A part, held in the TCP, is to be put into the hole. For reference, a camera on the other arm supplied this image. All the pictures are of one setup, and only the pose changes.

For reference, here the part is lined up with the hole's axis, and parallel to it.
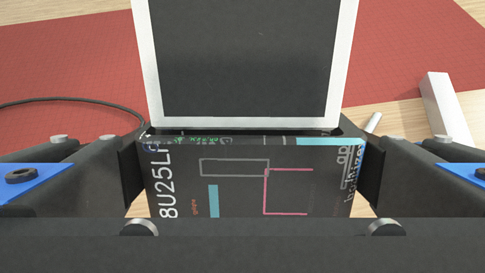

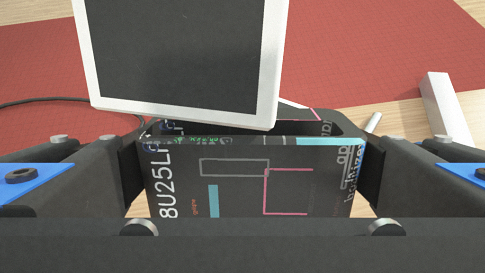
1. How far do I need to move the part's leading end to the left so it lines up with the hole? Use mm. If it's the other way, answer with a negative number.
-21.2
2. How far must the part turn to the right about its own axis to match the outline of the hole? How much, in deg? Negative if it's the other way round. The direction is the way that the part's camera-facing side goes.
12
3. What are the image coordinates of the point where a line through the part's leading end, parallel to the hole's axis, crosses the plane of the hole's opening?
(183, 129)

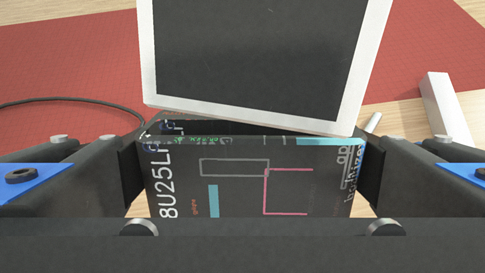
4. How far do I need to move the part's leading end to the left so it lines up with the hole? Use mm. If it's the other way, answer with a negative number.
-0.3
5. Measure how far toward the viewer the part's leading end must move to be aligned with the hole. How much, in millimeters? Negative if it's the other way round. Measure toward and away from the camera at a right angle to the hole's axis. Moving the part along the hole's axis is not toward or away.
-8.7
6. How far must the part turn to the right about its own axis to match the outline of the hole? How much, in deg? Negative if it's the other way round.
11
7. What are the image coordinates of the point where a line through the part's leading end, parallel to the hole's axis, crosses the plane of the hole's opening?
(243, 137)

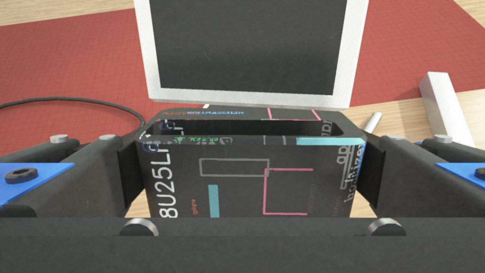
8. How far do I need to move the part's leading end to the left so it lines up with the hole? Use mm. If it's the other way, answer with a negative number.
0.2
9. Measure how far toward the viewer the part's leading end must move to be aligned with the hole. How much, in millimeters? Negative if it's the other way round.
-2.9
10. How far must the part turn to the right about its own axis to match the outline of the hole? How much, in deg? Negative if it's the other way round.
9
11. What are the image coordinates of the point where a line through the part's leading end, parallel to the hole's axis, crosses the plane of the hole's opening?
(244, 130)

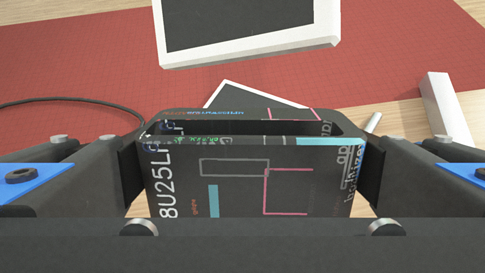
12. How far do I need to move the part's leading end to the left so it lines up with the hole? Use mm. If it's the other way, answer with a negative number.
-2.0
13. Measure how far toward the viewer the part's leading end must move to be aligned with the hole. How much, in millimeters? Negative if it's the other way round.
3.8
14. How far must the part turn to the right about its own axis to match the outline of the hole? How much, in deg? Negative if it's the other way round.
27
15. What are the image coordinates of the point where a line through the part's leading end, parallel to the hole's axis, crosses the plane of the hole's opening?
(238, 123)

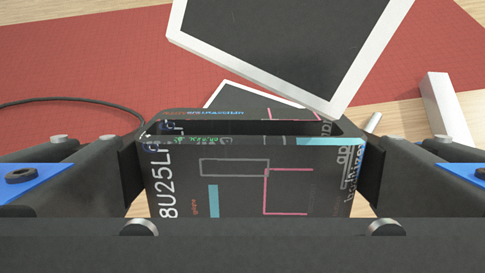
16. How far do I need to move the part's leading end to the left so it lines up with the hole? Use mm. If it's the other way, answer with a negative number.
2.0
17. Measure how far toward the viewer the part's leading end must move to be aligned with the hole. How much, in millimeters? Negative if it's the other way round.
3.0
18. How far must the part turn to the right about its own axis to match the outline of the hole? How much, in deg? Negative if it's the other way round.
17
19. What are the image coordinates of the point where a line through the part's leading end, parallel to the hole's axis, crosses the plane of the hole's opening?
(249, 124)

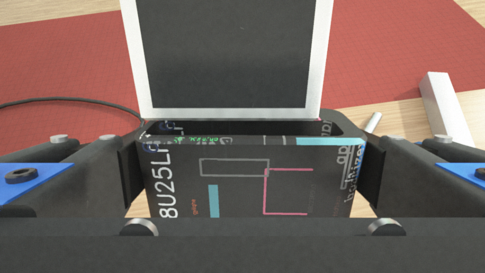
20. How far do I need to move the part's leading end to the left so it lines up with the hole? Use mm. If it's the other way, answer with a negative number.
-5.0
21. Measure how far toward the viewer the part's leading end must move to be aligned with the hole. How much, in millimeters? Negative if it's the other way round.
5.1
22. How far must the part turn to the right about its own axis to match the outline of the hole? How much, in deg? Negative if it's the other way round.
0
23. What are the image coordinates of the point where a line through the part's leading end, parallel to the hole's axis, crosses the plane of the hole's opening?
(230, 122)

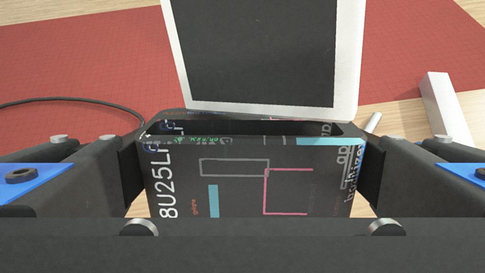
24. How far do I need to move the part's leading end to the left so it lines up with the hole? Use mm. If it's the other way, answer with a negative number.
5.7
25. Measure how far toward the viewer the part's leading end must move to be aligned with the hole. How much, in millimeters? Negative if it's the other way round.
3.8
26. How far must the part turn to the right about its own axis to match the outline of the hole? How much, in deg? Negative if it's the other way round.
28
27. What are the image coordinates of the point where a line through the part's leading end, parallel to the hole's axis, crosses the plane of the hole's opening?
(259, 123)
